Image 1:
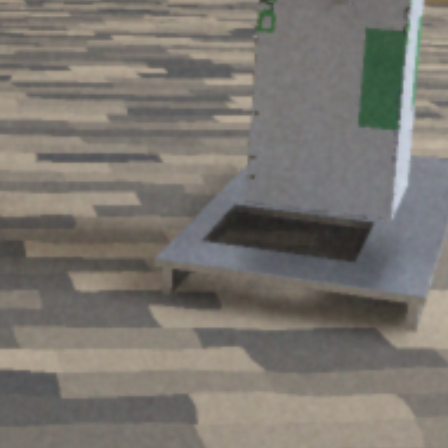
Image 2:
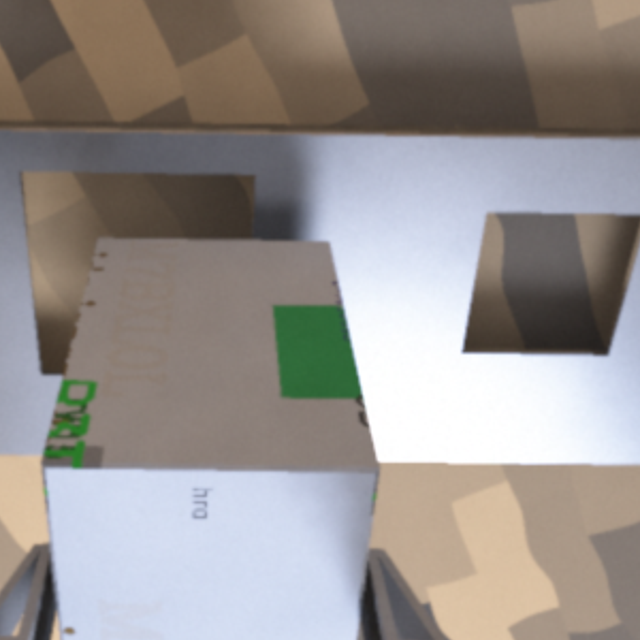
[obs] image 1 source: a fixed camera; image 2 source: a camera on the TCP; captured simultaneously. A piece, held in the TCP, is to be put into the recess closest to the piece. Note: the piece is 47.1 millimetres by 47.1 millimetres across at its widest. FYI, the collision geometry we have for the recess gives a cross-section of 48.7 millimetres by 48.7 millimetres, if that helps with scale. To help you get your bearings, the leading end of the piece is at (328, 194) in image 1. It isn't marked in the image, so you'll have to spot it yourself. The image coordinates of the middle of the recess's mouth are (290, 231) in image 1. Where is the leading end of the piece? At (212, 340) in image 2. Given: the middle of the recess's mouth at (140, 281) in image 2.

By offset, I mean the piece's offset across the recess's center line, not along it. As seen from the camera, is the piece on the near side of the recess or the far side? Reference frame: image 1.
far
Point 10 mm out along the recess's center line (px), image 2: (137, 301)
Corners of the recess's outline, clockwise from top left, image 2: (19, 171), (255, 174), (247, 377), (40, 374)
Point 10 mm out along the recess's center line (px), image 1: (293, 202)
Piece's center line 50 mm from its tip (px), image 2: (210, 477)
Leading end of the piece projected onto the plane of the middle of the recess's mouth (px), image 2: (212, 319)
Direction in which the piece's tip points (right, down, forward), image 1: [-0.05, 0.98, 0.17]
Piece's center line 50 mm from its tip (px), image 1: (340, 48)
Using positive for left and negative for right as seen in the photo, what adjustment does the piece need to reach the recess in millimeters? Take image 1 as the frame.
+11.4 mm
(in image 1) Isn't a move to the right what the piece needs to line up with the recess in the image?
No
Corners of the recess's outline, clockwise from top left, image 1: (234, 204), (375, 222), (354, 262), (201, 241)
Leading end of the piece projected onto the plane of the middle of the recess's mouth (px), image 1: (326, 222)
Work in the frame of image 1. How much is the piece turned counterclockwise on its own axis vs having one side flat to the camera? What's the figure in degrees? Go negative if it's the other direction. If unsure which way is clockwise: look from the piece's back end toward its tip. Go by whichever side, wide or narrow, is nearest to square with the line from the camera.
-8
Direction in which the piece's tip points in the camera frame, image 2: [0.01, -0.58, 0.82]
